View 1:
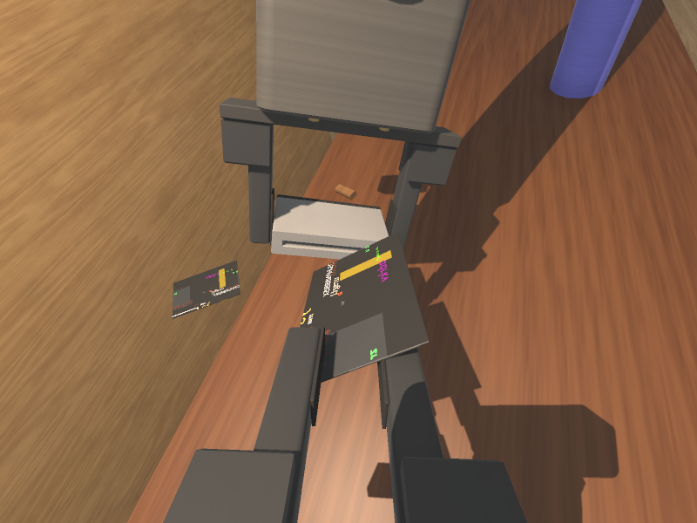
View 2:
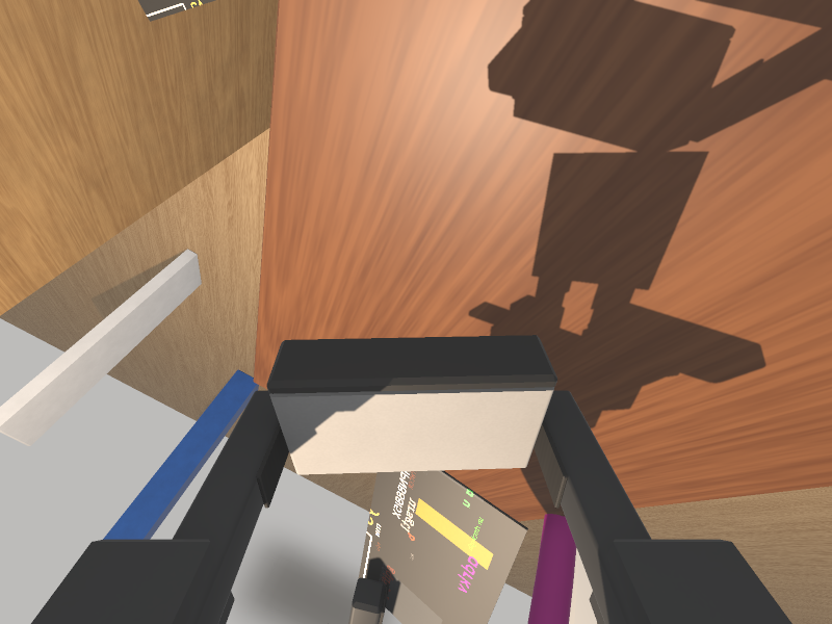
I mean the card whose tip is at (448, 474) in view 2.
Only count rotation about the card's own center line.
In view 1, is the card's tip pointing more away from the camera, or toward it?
away
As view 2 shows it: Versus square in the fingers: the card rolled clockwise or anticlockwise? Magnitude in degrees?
clockwise, 29 degrees
